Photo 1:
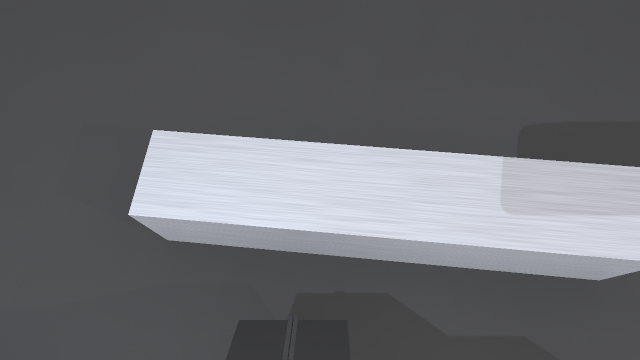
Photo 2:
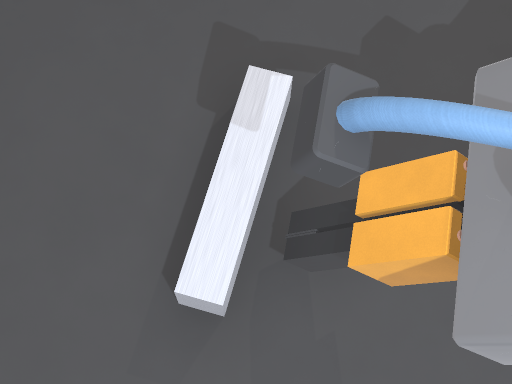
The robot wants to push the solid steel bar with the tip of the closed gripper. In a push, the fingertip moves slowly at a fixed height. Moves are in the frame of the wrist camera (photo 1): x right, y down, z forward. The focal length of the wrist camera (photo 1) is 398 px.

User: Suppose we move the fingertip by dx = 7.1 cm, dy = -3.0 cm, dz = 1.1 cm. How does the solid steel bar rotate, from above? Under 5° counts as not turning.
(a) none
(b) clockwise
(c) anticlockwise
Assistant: c

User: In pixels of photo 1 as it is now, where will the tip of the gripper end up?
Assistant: (524, 237)

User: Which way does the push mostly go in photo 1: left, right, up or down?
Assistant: right

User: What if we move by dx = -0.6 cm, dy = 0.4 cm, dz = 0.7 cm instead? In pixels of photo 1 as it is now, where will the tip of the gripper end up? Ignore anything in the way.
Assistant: (276, 351)
